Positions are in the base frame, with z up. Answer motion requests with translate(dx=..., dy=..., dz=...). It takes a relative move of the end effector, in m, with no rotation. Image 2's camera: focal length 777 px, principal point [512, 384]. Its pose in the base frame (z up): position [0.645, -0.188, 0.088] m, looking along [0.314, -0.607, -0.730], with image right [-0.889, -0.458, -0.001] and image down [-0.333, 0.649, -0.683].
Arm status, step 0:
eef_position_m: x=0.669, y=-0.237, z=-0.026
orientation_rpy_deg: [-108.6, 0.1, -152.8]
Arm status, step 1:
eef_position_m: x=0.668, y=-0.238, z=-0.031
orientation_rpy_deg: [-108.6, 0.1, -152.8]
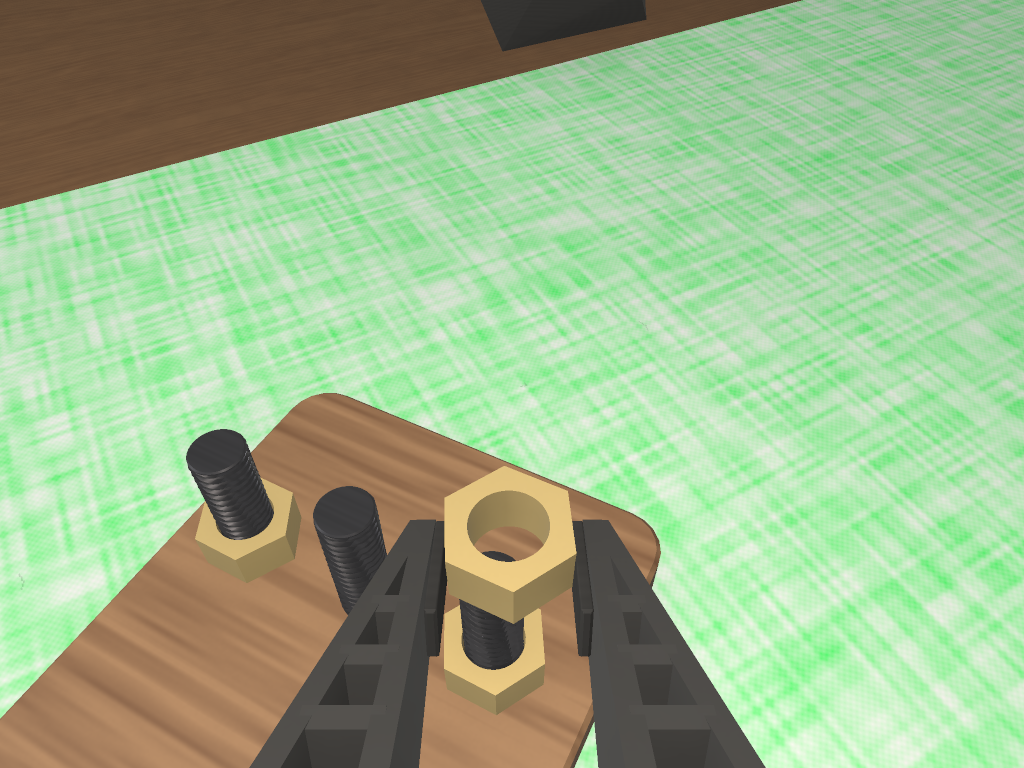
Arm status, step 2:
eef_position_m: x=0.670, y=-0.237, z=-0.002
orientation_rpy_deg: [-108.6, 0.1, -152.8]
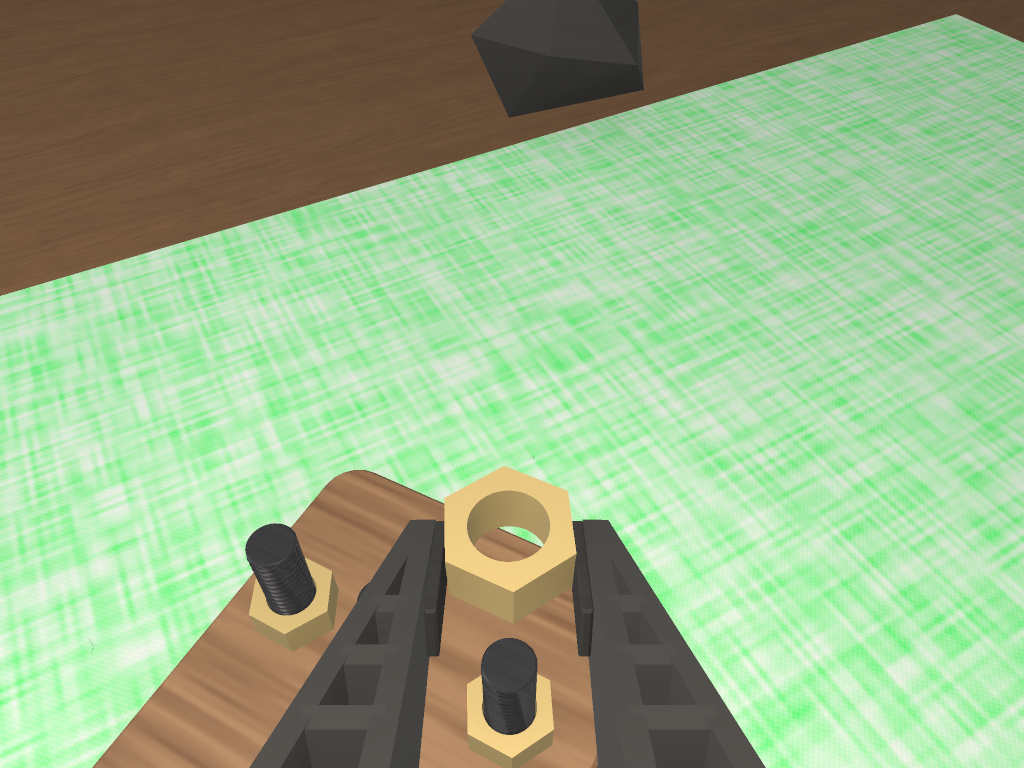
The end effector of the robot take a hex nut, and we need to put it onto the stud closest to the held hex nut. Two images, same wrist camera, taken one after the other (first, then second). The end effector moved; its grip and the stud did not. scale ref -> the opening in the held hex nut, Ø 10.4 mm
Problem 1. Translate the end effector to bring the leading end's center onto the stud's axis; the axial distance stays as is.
translate(dx=0.001, dy=-0.002, dz=0.000)
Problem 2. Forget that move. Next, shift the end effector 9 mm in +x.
translate(dx=0.009, dy=0.000, dz=0.000)
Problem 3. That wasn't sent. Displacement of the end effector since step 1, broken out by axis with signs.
x=0.002, y=0.001, z=0.029
